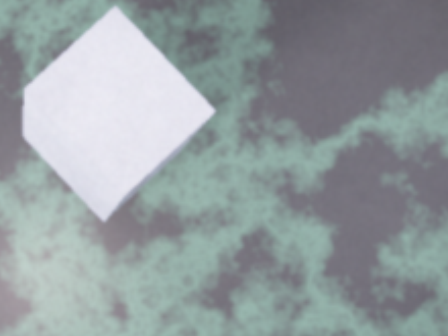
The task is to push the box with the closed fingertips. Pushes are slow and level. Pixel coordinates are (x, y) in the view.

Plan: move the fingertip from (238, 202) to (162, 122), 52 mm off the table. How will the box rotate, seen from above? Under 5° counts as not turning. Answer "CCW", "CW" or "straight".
CCW
